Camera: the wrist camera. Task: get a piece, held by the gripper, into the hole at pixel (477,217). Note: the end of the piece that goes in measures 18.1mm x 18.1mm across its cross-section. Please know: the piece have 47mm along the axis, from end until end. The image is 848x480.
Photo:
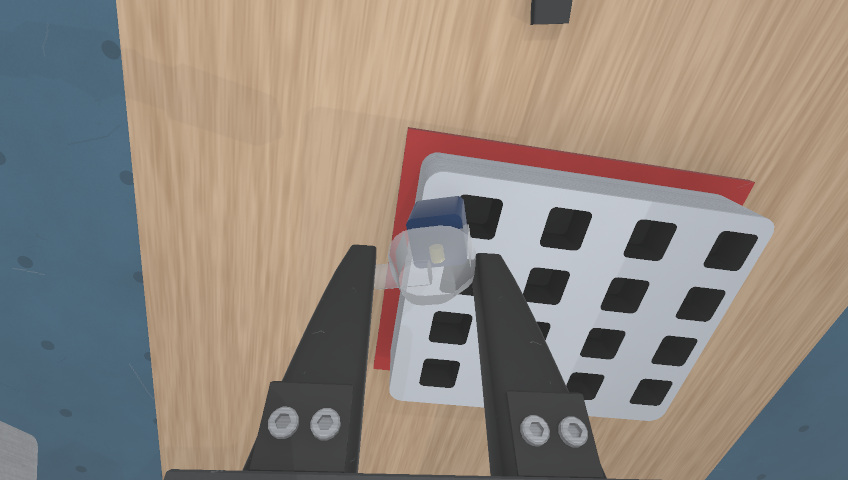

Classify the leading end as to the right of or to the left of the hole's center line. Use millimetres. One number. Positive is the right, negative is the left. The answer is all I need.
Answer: -13
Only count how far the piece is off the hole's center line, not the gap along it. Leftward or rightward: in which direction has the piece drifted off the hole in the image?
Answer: Leftward
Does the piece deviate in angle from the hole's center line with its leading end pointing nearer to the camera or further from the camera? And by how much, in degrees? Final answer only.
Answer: further, 5 deg
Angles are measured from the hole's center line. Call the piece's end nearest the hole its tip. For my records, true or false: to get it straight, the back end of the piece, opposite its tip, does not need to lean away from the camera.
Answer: False
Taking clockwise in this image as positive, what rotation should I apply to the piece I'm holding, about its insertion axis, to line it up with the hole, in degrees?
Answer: +19°
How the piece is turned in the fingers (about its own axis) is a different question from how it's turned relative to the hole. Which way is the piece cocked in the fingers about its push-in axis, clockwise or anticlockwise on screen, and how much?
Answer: anticlockwise, 15°
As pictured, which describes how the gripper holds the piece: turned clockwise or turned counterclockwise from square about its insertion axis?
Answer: It's held turned counterclockwise from square.
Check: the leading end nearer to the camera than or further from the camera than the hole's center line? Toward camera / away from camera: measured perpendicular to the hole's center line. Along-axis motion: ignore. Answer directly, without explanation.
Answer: nearer
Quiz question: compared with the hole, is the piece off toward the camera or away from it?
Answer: Toward it
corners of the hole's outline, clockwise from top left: (459, 193), (504, 199), (493, 240), (450, 235)
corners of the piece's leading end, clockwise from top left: (415, 201), (461, 195), (468, 239), (422, 244)
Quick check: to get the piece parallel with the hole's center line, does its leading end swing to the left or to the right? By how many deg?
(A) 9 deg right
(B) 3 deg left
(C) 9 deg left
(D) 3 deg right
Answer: C
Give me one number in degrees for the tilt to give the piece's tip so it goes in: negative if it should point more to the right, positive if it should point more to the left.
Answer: +9°
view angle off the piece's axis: 22 deg
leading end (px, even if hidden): (441, 220)
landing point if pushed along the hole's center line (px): (438, 206)
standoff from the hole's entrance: 14 mm
